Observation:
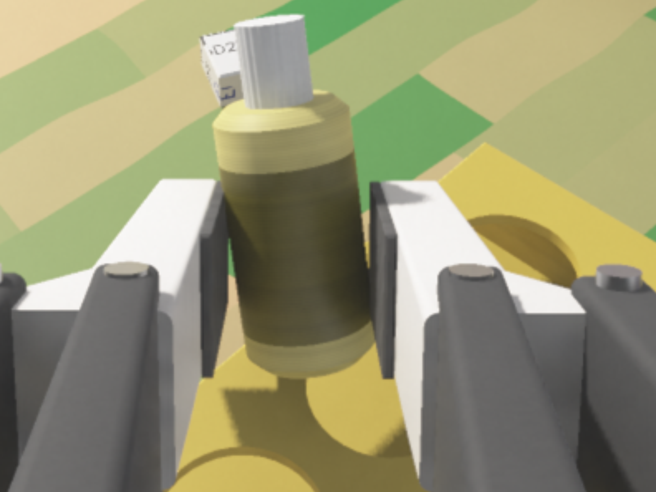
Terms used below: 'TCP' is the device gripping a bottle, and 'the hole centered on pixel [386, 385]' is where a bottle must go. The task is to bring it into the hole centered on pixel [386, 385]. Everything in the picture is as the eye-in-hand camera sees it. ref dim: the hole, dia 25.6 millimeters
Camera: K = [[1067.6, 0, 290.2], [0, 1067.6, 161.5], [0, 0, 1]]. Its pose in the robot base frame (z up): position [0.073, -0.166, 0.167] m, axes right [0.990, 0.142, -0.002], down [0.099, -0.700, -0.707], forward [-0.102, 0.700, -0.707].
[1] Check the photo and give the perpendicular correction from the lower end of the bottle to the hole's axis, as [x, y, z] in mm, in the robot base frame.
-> [11.9, -0.1, 0.0]
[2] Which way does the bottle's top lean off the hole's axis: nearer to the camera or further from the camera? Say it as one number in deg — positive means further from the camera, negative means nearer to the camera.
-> 31
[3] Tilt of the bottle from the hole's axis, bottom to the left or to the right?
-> right
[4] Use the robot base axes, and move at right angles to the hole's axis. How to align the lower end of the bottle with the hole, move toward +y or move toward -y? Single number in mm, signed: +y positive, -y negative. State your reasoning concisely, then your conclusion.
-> Move to the right ≈ 11.9 mm, along [1.00, 0.05, 0.00]
Move further from the camera ≈ -0.7 mm, along [-0.05, 1.00, 0.00]
y: 11.9 × 0.05 + -0.7 × 1.0 = -0.1 mm
So: -0.1
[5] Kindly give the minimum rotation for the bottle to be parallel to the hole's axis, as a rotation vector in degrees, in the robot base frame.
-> [30, 12, 0]
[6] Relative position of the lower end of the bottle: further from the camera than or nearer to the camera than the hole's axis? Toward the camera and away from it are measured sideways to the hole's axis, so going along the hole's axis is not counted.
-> further
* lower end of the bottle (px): (312, 355)
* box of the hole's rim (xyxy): [306, 320, 467, 457]
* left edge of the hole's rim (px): (306, 378)
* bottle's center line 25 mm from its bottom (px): (292, 201)
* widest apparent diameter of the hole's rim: 162 px
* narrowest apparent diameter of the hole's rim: 136 px
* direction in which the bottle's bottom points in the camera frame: [0.12, 0.96, 0.24]
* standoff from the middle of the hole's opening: 5.7 mm
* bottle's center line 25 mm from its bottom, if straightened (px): (314, 251)
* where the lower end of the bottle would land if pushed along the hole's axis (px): (311, 375)
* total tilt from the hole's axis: 32 degrees
